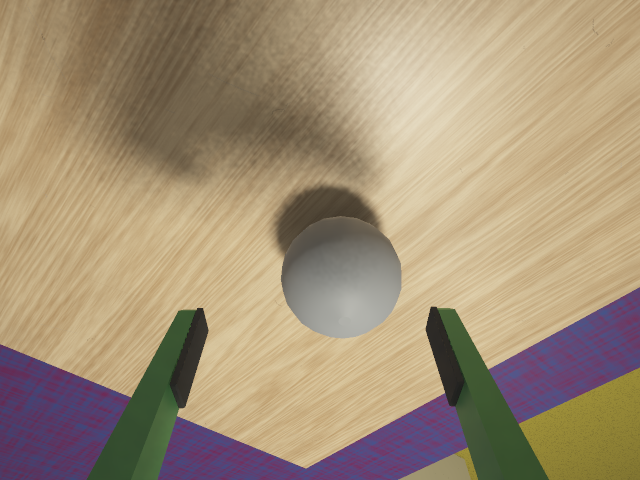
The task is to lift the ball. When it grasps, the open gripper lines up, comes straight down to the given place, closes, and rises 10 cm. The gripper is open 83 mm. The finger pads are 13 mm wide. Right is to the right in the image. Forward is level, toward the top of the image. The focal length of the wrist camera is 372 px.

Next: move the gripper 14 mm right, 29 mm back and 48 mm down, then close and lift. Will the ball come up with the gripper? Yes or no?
Yes
